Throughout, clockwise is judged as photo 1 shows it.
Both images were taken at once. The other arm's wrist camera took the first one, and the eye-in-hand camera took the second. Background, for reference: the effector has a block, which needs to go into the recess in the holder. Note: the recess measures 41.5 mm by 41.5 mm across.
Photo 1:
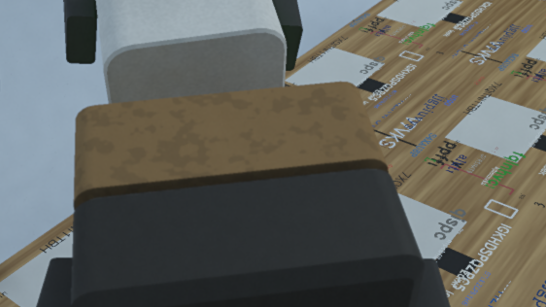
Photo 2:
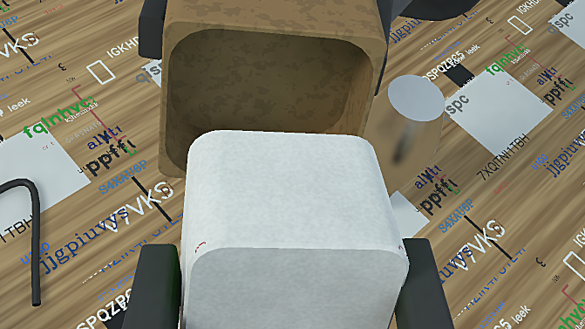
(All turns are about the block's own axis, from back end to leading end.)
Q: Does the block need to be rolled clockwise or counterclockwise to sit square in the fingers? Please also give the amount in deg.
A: clockwise, 9°

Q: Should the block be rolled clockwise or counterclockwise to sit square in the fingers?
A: clockwise
